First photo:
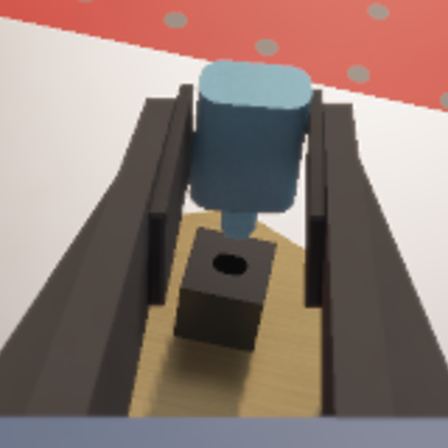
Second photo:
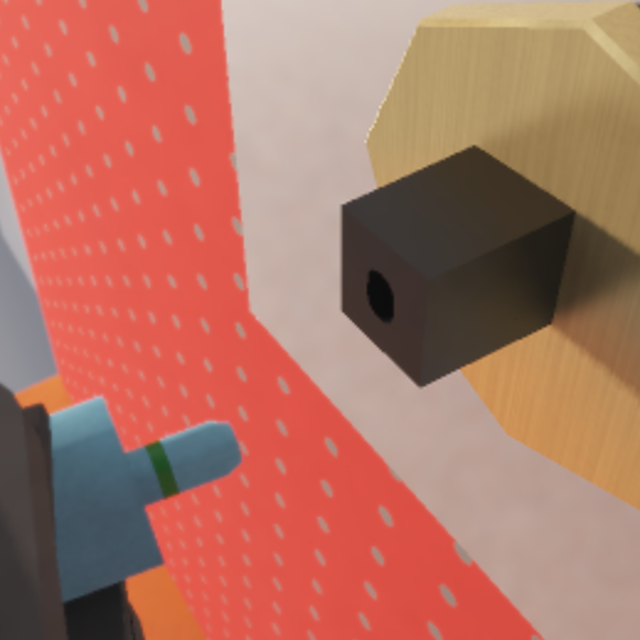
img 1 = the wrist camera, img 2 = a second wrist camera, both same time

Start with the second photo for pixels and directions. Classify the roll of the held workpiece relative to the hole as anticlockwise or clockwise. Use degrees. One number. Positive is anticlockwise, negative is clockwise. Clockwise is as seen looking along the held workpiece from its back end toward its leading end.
8

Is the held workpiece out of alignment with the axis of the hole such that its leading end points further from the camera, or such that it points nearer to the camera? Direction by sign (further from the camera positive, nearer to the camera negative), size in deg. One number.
-7

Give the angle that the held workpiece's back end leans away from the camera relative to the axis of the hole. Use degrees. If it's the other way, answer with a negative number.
7

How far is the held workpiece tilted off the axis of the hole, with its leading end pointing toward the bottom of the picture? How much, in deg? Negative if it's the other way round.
5

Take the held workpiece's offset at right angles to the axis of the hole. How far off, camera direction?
5 mm too close to the camera.

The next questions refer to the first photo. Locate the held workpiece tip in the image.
x=237, y=232

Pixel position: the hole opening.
x=230, y=264

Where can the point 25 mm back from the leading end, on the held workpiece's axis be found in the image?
x=252, y=108

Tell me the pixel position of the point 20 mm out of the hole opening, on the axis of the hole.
x=243, y=192

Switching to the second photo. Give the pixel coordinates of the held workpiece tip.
x=235, y=442

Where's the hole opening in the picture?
x=380, y=297

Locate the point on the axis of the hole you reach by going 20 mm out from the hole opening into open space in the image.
x=193, y=384

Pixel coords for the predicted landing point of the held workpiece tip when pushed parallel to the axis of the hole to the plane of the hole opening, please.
x=437, y=344

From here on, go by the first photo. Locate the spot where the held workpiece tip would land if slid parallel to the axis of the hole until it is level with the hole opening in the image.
x=223, y=305
